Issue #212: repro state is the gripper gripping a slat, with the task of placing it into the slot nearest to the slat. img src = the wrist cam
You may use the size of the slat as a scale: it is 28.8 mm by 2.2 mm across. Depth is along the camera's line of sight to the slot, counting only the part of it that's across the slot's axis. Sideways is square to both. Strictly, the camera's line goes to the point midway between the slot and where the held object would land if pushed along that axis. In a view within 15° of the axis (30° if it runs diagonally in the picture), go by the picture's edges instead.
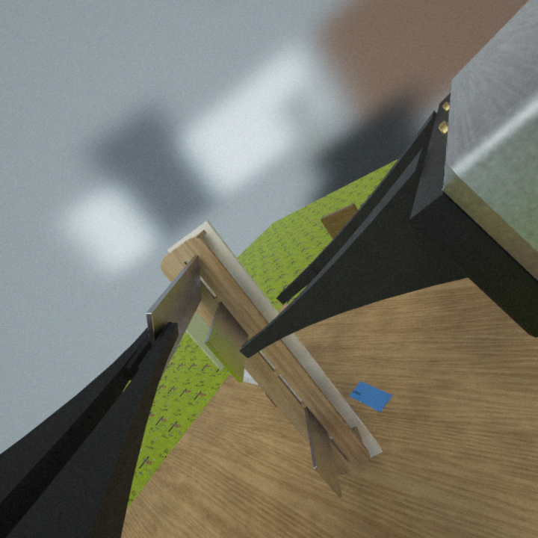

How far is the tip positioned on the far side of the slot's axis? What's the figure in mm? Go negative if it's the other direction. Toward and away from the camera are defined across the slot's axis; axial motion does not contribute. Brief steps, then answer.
Tip at (198, 277), slot at (201, 279)
Gap along the axis ≈ 0.6 mm
Pushed straight in, it lands at (198, 277)
Its miss has a component of 1.2 px towards the camera
Scale that way ≈ 1.52 px/mm
Offset = 1.2 / 1.52 = 0.8 mm
Final answer: -0.8
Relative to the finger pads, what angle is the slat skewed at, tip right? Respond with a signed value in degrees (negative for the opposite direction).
0
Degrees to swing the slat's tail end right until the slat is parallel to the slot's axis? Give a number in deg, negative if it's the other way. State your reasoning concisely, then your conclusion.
Tip at (198, 277)
50 mm back along its center line: (174, 314)
If it were straight, that would be at (175, 314)
The difference has a component of 0.6 px left
At about 2.22 px/mm, that's 0.6 / 2.22 = 0.3 mm
Its tail end leans asin(0.3 / 50) = 0° that way
Final answer: 0
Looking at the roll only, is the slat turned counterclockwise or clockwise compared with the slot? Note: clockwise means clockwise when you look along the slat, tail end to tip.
Clockwise
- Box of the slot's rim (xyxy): [183, 259, 217, 299]
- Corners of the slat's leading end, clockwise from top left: (194, 254), (198, 254), (201, 299), (198, 299)
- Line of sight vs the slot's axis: 23°
